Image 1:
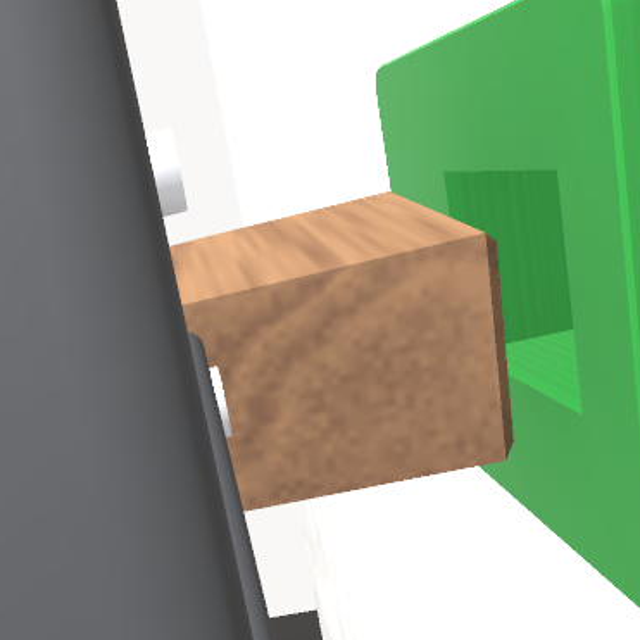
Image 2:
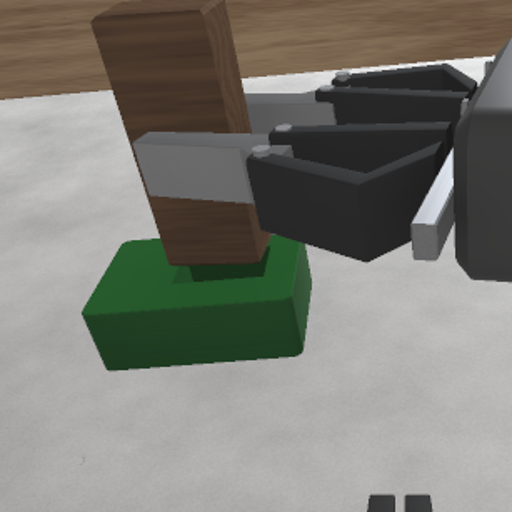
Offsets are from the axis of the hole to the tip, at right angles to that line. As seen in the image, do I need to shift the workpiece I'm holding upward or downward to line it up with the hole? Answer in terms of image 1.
upward
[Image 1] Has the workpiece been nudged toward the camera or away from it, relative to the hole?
Toward it
